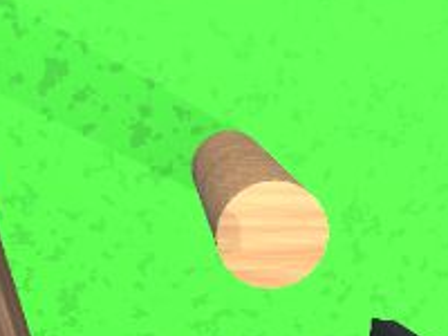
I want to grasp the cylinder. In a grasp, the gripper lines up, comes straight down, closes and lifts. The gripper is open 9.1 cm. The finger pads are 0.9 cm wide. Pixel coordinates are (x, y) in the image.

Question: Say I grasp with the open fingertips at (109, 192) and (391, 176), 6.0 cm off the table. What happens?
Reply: It's held firmly, and lifts cleanly.
